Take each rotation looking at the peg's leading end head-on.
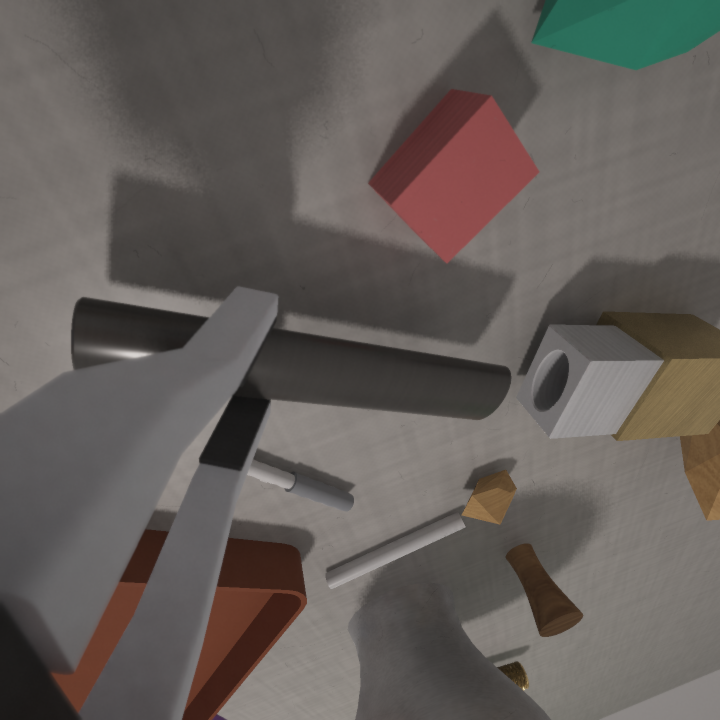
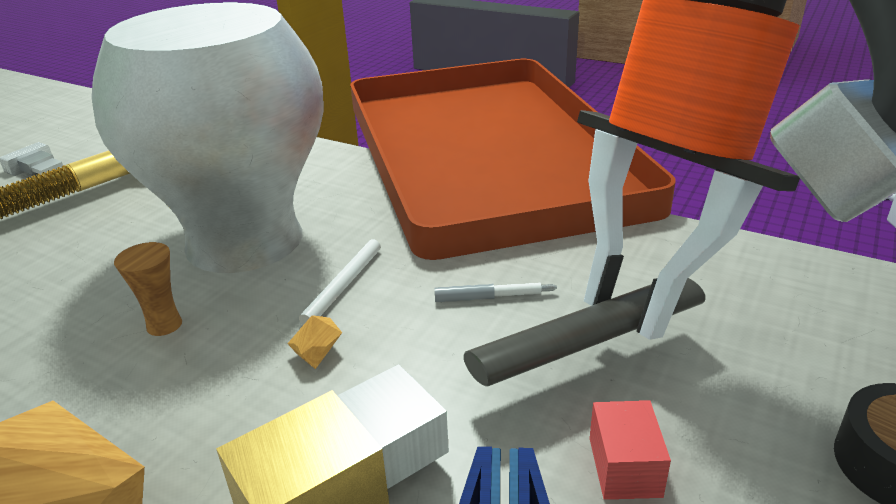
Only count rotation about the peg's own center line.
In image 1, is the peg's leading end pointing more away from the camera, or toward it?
Away
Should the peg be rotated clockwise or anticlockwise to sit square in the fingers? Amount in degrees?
Clockwise, 10.8°
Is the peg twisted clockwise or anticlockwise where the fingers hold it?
Anticlockwise
